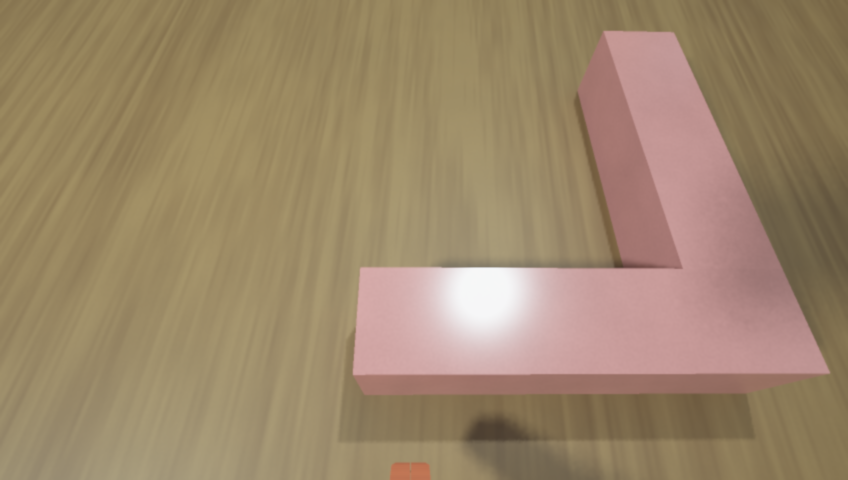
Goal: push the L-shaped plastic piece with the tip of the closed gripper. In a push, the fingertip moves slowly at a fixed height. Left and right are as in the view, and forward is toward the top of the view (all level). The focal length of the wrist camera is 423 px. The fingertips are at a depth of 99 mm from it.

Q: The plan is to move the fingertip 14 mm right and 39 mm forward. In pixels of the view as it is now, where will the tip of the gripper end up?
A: [462, 312]

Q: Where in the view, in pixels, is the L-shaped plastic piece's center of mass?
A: [613, 241]

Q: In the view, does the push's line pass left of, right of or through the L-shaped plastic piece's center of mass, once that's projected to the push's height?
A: Left of it

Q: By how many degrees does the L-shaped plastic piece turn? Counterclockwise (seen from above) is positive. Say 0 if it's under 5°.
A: -10
